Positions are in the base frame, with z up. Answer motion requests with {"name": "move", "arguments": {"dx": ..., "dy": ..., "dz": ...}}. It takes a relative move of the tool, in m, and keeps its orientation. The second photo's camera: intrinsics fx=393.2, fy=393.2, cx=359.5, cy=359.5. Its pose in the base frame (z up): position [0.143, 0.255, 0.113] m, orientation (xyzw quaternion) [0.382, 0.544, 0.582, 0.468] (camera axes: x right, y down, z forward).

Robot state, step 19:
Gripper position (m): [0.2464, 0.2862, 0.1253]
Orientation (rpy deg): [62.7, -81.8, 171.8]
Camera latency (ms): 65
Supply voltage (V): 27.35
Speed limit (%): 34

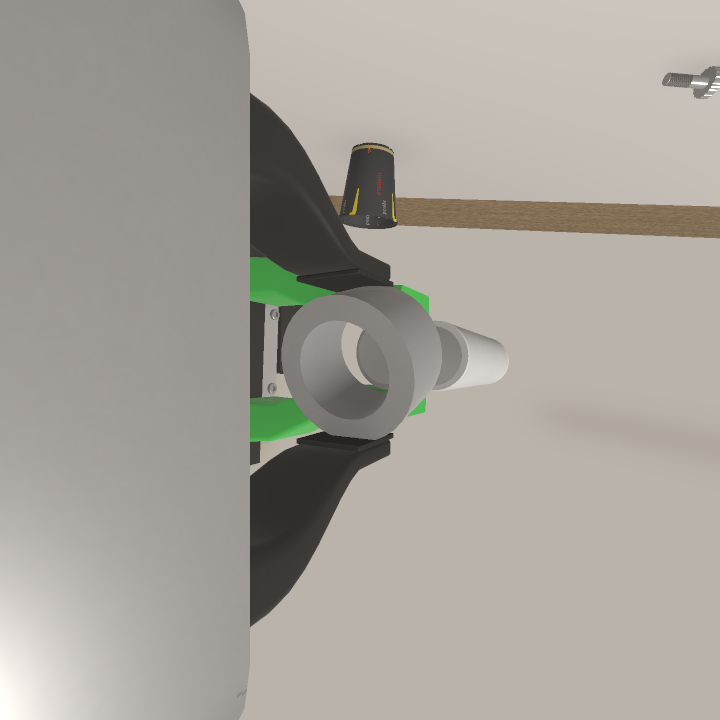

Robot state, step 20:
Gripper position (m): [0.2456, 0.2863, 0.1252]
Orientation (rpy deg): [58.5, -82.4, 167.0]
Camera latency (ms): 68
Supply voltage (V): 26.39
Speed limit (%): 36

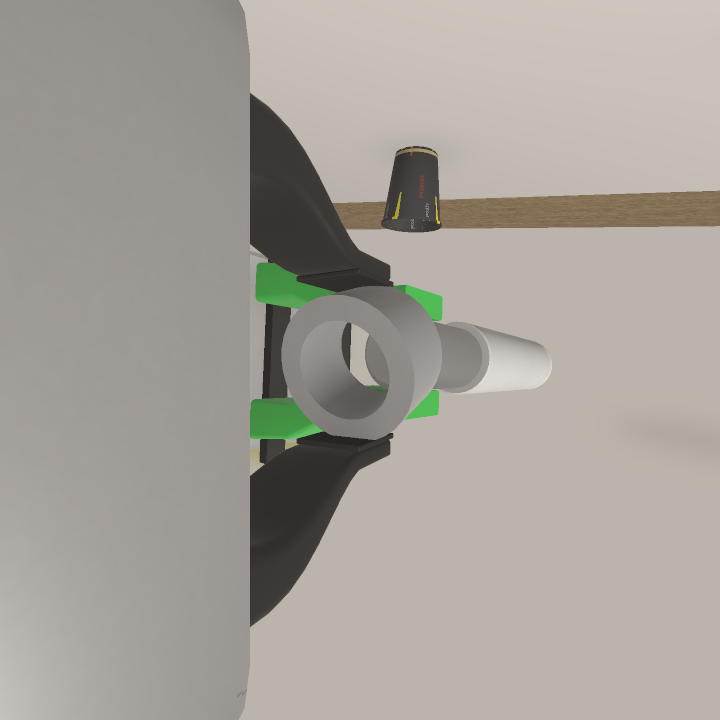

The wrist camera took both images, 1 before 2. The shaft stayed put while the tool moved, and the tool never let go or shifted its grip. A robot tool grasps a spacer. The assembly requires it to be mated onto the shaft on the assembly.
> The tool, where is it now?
[0.2456, 0.2863, 0.1252]

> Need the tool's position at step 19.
[0.2464, 0.2862, 0.1253]

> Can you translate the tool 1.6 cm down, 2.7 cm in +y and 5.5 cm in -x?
{"name": "move", "arguments": {"dx": -0.0550, "dy": 0.0270, "dz": -0.0160}}
